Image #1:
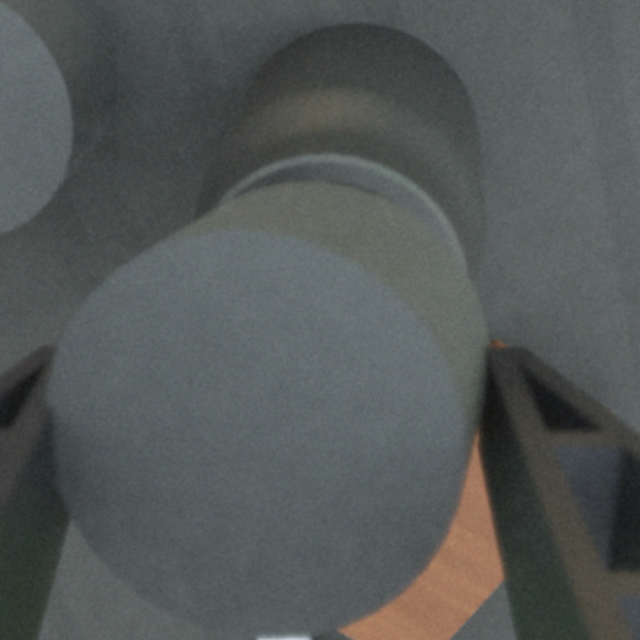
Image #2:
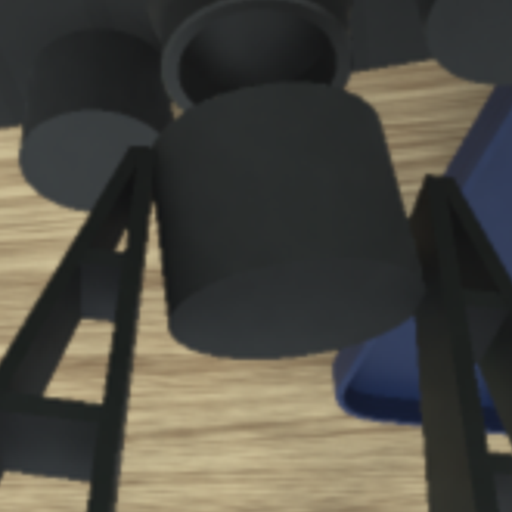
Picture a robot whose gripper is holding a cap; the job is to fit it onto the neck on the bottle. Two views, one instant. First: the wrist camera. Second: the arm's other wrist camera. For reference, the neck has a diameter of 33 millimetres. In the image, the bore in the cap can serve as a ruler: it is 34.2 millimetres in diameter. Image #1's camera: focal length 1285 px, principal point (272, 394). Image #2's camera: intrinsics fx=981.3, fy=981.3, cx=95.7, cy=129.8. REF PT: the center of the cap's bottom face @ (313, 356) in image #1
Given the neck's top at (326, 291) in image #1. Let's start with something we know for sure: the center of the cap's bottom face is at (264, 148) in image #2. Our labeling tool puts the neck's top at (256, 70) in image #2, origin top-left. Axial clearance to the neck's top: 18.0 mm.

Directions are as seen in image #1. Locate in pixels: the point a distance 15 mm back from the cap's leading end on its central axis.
(282, 398)

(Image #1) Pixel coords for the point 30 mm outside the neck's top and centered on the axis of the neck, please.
(302, 412)

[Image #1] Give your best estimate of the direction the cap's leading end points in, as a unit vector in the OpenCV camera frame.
[0.23, -0.29, 0.93]

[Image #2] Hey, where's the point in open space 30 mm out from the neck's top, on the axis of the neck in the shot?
(270, 206)

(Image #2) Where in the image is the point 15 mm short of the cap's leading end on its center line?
(280, 232)

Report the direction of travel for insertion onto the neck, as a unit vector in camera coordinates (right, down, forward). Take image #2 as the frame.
[0.04, -0.73, 0.68]

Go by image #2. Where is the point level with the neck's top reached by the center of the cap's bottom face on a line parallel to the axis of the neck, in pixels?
(256, 71)

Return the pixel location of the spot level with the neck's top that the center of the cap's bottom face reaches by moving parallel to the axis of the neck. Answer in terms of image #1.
(326, 289)

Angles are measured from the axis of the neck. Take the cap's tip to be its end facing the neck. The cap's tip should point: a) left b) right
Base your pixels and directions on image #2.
b

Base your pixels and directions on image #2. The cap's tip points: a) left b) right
a

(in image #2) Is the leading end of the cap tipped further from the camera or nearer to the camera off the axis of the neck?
nearer

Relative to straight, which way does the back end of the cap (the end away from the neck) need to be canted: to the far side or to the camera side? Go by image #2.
Camera side

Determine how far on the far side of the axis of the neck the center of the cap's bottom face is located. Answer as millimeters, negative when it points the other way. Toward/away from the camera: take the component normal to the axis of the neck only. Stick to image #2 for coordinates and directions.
0.2

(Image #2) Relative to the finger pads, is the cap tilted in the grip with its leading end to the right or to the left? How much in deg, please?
11° left

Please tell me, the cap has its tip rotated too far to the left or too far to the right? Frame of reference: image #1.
Too far to the right.

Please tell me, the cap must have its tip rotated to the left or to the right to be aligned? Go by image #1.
To the left.

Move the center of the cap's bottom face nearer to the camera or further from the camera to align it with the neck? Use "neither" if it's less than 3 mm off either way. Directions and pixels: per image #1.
neither
